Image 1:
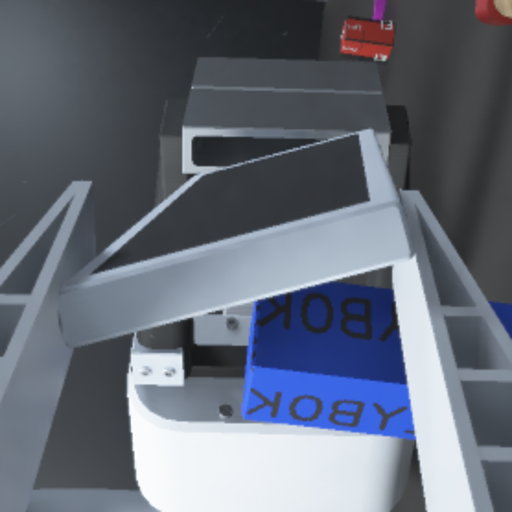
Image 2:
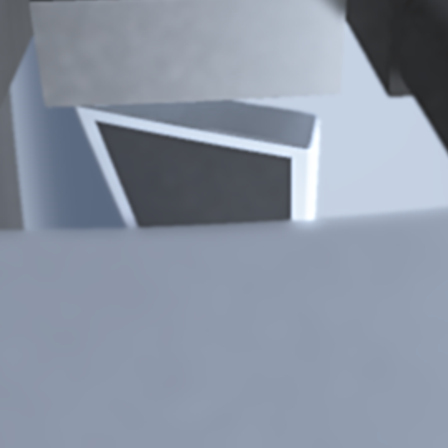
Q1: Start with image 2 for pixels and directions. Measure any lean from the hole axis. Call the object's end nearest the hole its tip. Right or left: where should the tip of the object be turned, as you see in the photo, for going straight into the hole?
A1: right
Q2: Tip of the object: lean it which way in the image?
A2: Right
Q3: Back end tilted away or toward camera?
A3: away
